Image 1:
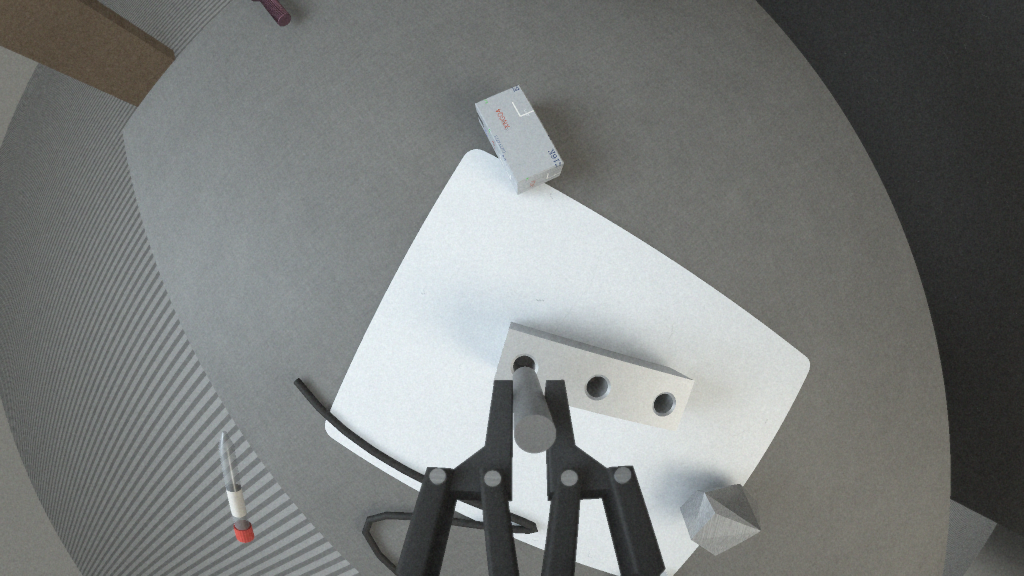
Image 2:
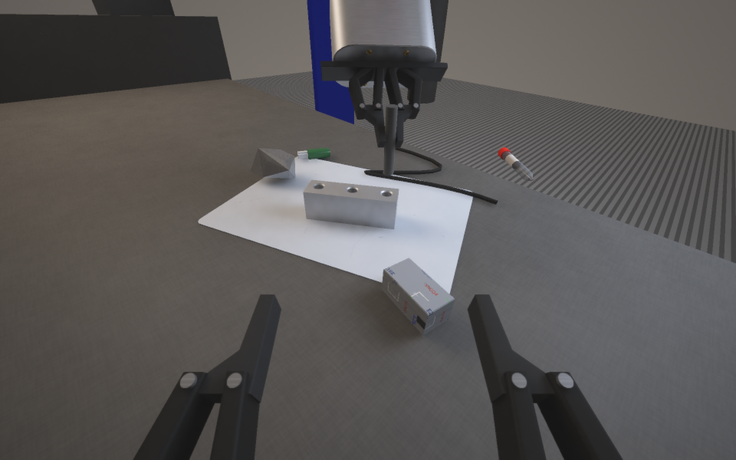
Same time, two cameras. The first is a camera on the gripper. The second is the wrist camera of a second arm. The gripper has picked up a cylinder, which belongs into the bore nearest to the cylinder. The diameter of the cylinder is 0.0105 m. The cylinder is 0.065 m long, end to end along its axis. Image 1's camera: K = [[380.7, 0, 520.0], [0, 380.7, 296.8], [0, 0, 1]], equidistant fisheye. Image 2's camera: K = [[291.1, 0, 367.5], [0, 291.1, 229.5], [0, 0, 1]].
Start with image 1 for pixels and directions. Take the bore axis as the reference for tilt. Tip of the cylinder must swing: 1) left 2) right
2
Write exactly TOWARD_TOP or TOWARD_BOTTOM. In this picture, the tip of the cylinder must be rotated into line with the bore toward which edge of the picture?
TOWARD_TOP
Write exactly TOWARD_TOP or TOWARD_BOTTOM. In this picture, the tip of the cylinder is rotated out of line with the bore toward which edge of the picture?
TOWARD_BOTTOM
